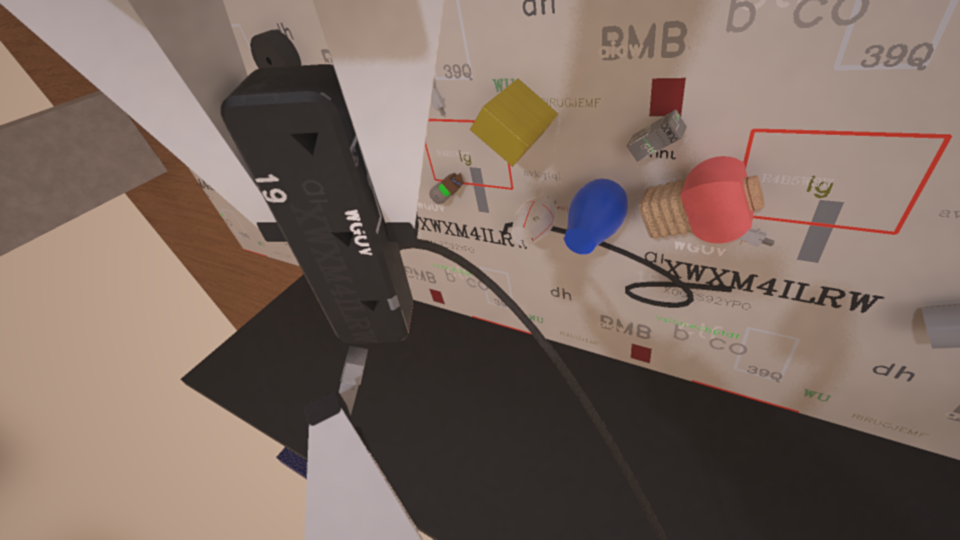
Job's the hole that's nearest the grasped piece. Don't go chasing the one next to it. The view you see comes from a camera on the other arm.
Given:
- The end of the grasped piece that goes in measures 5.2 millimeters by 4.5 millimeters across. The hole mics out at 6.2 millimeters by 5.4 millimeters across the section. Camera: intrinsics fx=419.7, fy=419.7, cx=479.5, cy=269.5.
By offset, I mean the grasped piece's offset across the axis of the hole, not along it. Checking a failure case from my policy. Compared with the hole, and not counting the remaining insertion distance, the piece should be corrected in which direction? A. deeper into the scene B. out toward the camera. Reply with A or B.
B
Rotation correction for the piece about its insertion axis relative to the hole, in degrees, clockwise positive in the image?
-24.4
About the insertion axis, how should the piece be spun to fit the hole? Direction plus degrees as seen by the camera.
CCW 24.4°
